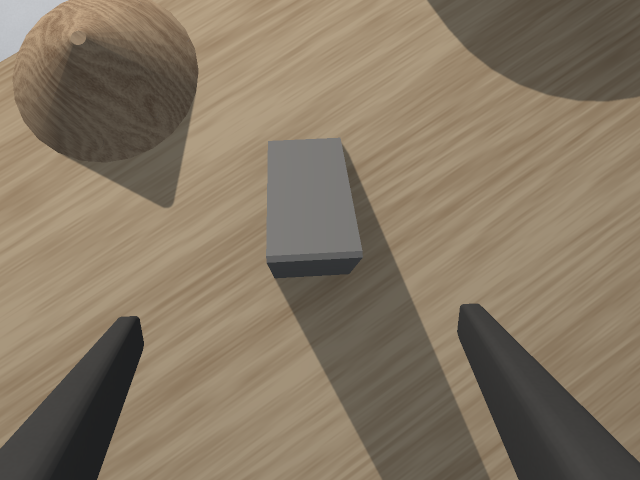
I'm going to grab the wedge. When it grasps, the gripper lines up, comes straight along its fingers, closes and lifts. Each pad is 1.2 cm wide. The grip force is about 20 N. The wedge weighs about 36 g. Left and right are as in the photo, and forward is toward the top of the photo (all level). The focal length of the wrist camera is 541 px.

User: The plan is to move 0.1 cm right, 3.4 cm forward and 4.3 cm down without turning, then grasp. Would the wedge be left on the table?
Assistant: No

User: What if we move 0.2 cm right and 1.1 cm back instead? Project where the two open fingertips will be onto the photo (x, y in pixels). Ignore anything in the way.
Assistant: (148, 375) and (468, 362)

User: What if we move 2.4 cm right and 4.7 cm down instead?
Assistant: (253, 331) and (488, 322)

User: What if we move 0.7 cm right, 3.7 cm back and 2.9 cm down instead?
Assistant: (187, 457) and (458, 444)

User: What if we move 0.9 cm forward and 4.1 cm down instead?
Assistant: (179, 303) and (422, 295)
